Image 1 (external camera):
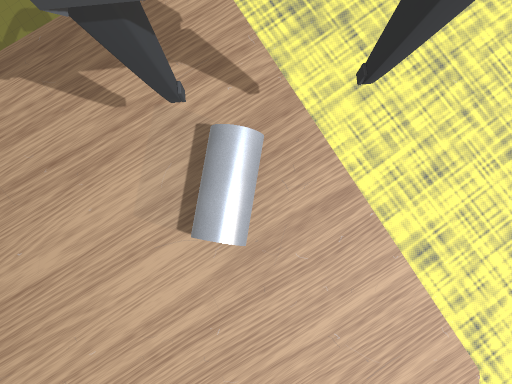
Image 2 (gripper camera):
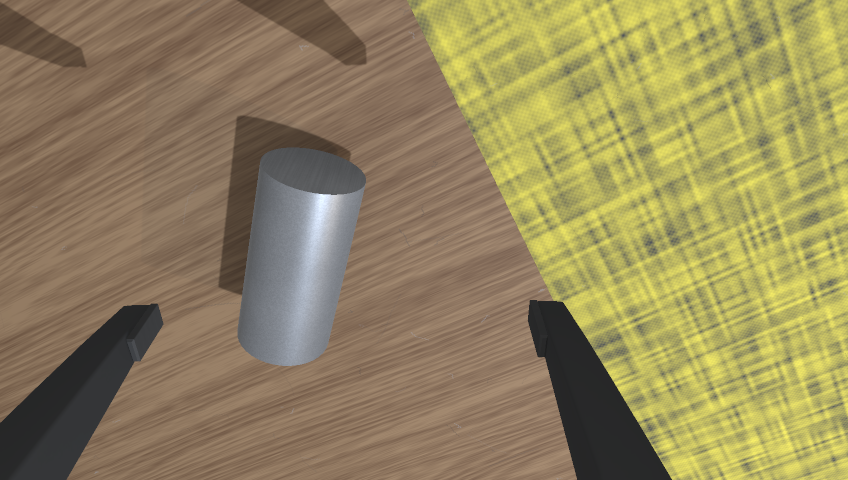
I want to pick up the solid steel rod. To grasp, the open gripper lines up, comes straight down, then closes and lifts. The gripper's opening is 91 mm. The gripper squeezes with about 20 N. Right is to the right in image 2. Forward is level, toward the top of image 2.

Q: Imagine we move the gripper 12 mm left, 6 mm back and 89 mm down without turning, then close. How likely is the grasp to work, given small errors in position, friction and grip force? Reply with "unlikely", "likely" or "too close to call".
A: unlikely

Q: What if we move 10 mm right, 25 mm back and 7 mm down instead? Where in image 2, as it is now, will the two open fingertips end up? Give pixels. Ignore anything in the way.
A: (228, 370) and (553, 367)

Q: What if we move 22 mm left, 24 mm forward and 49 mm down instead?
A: (132, 150) and (434, 148)

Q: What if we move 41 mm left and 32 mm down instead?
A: (65, 249) and (372, 246)

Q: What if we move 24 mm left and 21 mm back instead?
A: (87, 378) and (430, 374)
